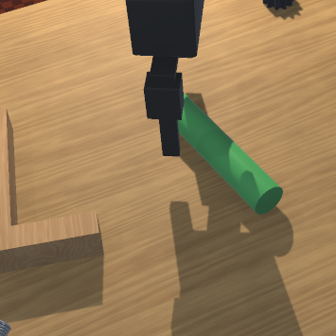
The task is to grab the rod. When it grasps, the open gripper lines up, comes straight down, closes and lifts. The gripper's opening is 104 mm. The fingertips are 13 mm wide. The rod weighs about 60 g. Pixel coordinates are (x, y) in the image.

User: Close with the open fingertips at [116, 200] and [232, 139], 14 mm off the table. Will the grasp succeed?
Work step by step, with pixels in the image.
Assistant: Way in: clear.
The fingers overlap it by 12 mm from their tips.
Width at the pads: 24 mm
Once gripped, the pads press on it about 5° from head-on.
Weight: about 60 g
Center of mass: [217, 148], 0 mm horizontally from the middle of where it's gripped
The pads can hold that.
Answer: Yes.
